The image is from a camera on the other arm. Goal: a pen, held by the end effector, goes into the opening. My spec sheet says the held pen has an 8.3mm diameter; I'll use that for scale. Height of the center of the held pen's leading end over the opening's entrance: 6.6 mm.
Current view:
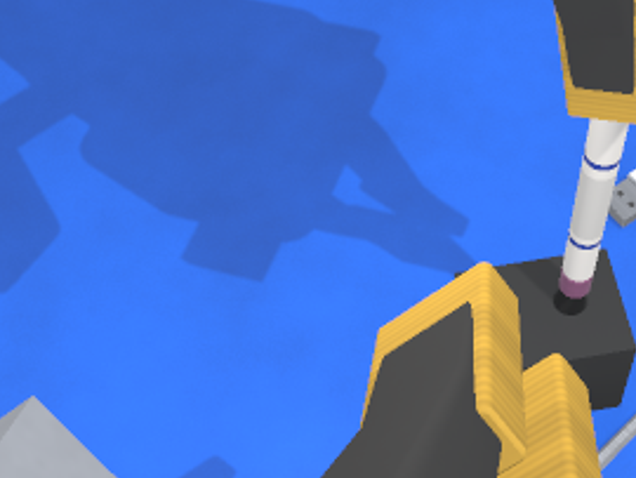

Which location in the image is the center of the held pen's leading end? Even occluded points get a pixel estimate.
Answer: (574,287)
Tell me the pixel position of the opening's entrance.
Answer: (570,300)
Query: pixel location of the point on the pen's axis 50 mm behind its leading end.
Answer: (599,168)
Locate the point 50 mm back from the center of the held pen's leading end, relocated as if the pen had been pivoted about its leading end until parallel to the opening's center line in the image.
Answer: (594,173)
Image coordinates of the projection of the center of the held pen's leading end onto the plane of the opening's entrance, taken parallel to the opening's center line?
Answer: (572,299)
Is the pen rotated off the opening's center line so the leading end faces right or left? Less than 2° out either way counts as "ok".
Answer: ok
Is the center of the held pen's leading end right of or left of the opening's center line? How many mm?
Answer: right, 1 mm
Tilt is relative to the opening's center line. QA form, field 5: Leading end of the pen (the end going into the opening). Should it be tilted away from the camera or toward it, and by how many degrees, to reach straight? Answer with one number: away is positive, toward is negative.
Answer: 2°
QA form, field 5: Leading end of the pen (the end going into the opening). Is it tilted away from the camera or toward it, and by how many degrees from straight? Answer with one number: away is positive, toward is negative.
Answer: -2°
